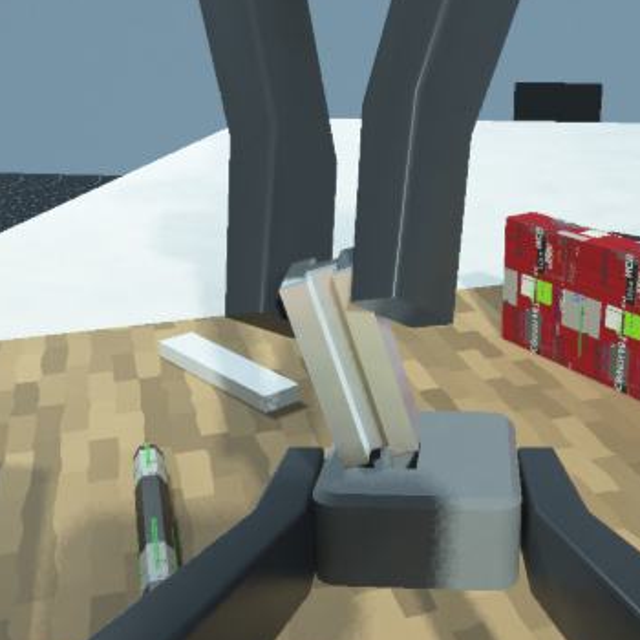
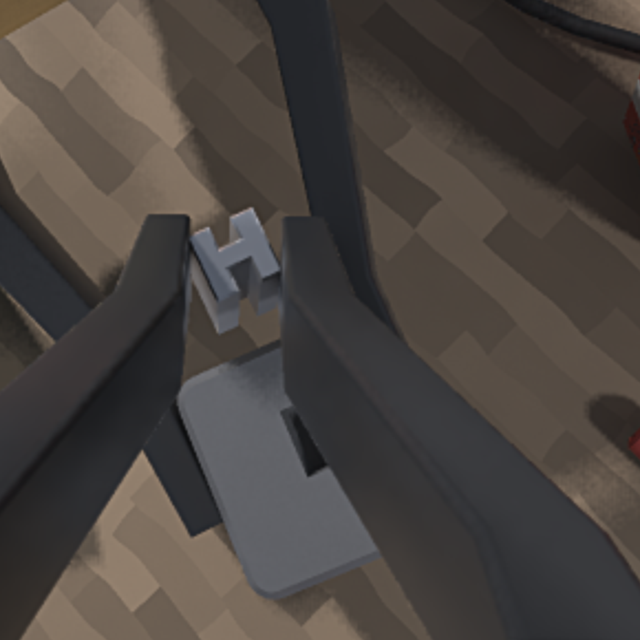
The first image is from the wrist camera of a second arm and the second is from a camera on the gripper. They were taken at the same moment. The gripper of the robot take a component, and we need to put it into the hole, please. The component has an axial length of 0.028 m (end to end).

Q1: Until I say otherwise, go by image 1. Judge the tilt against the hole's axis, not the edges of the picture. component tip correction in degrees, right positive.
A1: -16

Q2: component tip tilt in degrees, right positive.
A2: 16

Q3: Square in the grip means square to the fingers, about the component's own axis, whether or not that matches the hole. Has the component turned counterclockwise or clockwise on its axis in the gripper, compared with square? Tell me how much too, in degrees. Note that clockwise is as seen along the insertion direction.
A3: counterclockwise, 26°

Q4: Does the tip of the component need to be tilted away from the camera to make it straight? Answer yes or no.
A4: no

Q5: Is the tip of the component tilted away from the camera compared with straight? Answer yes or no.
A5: yes

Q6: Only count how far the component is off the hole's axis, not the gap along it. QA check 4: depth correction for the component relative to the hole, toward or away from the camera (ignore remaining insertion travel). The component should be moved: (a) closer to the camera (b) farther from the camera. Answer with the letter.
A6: b

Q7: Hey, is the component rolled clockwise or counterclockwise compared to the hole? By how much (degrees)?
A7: counterclockwise, 3°
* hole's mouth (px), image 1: (383, 453)
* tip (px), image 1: (383, 443)
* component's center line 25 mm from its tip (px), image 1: (328, 282)
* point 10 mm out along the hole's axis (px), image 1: (383, 400)
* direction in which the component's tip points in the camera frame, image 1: [0.27, 0.89, 0.37]
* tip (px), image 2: (234, 292)
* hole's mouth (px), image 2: (325, 430)
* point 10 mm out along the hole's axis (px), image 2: (317, 437)
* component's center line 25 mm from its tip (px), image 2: (234, 257)
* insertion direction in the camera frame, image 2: [0.22, 0.15, 0.96]
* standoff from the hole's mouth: 13.5 mm
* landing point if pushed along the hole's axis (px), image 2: (249, 293)
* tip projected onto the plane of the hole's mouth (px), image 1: (384, 527)

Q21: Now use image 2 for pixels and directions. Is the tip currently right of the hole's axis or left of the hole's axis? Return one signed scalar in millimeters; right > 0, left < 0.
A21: -13.5

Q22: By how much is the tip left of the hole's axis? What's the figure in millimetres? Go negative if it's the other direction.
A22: 13.5
